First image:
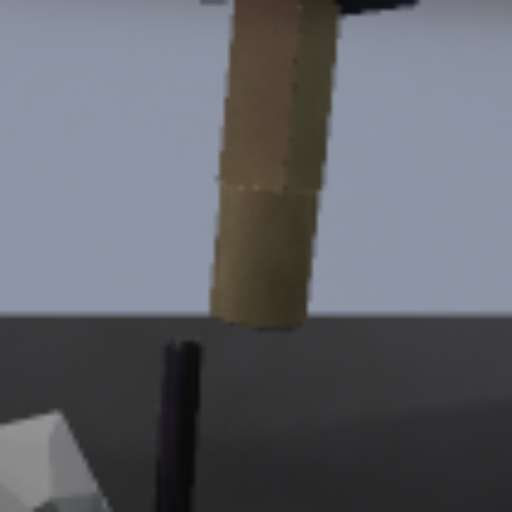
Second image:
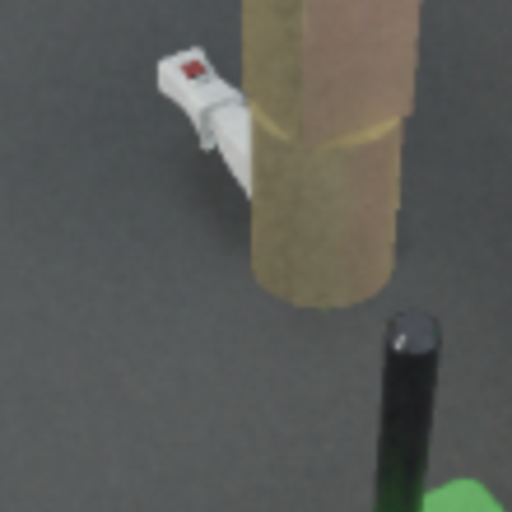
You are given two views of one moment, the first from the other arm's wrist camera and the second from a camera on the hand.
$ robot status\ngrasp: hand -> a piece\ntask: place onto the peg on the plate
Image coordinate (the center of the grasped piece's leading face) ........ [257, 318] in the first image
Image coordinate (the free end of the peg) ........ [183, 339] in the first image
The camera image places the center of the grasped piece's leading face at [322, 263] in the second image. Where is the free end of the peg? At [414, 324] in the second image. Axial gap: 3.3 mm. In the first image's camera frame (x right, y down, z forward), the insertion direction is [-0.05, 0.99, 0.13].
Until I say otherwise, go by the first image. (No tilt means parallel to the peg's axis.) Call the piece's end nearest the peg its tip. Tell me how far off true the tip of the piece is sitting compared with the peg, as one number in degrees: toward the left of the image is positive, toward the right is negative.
2°
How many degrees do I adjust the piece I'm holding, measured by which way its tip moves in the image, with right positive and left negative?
2°
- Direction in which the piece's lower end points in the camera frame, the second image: [-0.02, 0.73, 0.68]
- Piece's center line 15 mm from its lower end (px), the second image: [326, 127]
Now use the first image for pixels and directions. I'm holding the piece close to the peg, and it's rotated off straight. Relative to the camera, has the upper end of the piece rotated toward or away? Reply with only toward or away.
toward
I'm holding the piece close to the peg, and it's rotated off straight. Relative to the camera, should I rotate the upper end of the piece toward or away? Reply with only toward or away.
away
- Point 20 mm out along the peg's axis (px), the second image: [429, 159]
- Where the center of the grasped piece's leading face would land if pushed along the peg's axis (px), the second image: [321, 288]
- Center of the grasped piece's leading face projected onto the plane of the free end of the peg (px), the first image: [255, 343]
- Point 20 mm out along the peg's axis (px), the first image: [192, 186]
